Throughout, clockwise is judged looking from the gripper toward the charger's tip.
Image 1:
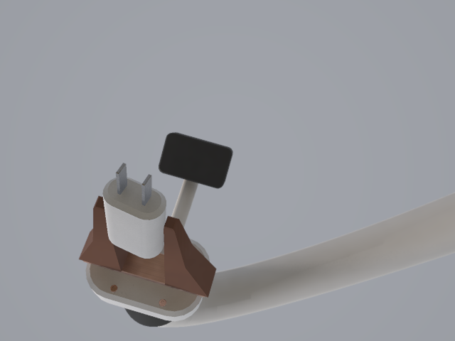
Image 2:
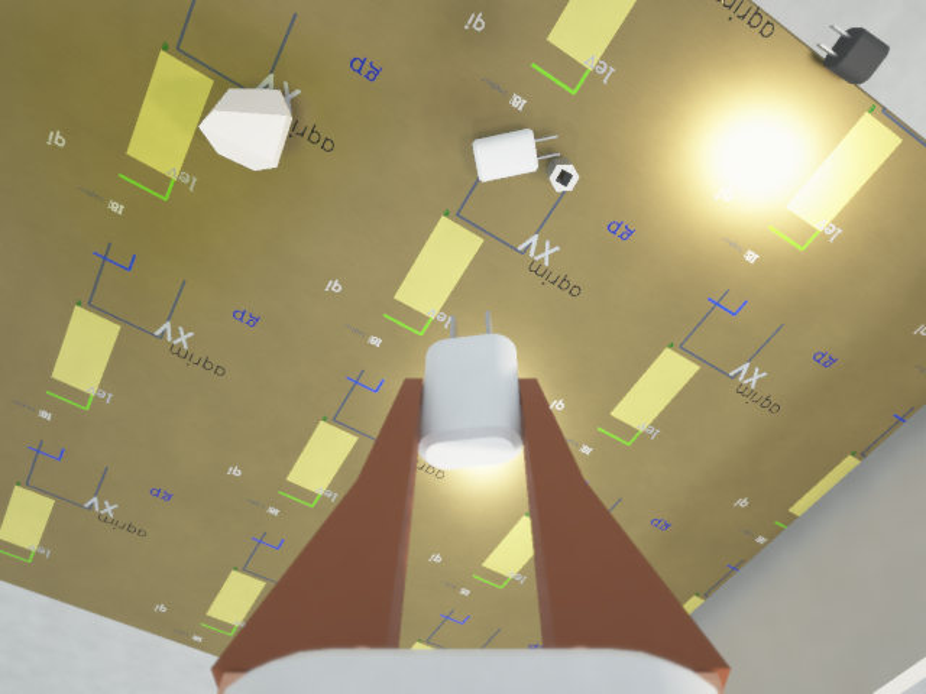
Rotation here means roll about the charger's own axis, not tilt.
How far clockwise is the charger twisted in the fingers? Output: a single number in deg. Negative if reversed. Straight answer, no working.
-9.7

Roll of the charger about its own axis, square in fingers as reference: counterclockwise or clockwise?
Counterclockwise

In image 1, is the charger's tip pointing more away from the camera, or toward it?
Toward
